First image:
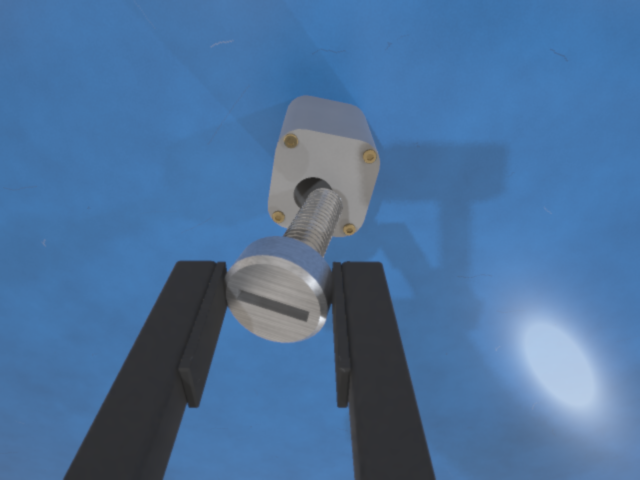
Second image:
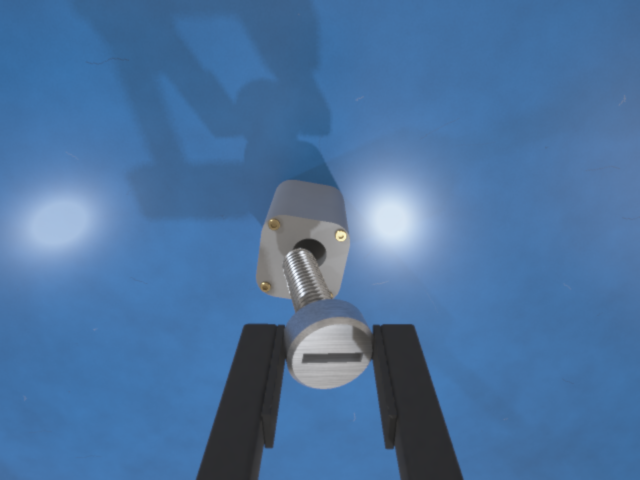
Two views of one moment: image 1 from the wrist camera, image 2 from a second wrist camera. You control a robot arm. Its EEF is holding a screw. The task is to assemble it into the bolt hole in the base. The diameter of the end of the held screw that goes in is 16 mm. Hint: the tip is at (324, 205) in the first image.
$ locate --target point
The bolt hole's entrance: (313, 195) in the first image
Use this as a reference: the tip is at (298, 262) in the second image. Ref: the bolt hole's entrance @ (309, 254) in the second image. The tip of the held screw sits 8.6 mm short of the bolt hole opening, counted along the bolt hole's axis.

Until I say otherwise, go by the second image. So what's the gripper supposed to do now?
Tilt the screw's tail end 13° left, pivoting on its tip. Shift the screw 5 mm right and 1 mm closer to the camera. Then slide it straight in.
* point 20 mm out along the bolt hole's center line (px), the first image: (312, 218)
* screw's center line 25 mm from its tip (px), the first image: (309, 234)
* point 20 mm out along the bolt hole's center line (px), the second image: (307, 274)
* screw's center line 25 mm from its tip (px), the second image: (308, 291)
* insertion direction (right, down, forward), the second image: [0.01, -0.42, 0.91]
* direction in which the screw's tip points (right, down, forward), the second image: [-0.22, -0.43, 0.87]
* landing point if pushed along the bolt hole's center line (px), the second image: (299, 254)
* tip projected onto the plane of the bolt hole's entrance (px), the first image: (324, 195)
